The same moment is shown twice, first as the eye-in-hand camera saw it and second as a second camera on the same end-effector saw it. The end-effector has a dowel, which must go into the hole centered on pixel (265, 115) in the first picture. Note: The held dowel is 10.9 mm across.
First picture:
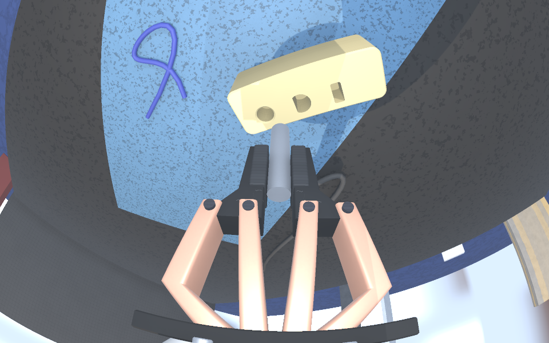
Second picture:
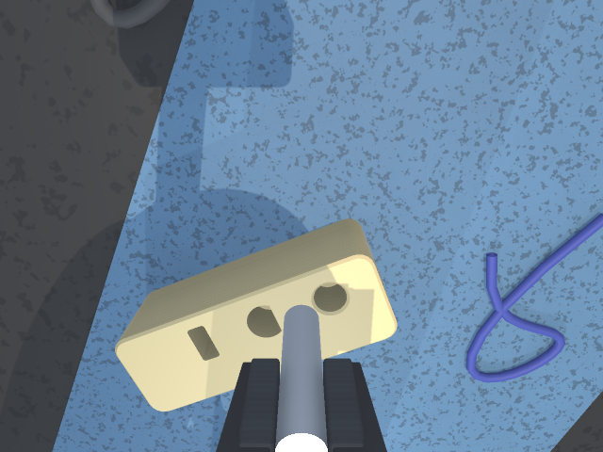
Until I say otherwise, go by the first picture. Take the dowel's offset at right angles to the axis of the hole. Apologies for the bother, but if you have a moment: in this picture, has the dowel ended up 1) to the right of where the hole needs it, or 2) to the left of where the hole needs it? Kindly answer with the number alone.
1
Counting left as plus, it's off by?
-10.1 mm
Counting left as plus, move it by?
10.1 mm
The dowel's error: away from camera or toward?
Away from the camera.
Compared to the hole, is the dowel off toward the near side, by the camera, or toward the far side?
Toward the far side, 0.9 mm.
